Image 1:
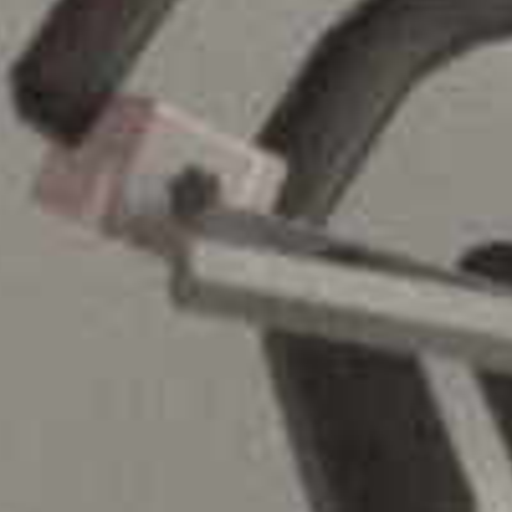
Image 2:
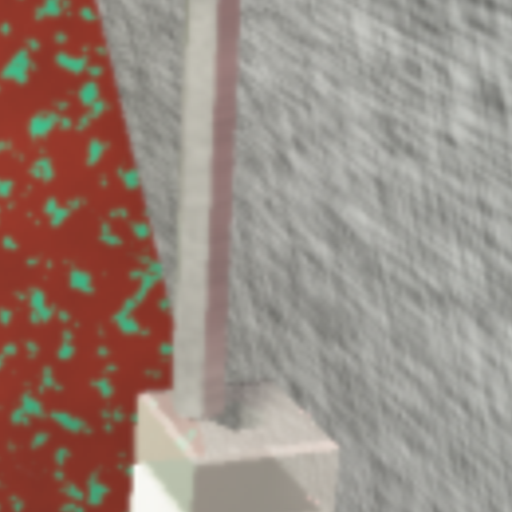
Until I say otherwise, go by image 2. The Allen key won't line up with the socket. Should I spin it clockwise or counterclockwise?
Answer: Spin it 15° clockwise.

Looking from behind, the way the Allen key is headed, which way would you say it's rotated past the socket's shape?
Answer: Counterclockwise.

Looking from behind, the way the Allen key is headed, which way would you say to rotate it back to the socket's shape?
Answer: Clockwise.

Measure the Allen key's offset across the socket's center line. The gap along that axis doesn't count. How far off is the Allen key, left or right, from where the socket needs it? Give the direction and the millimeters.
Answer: 2.5 mm left

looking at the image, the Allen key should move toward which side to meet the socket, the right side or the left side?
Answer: the right side
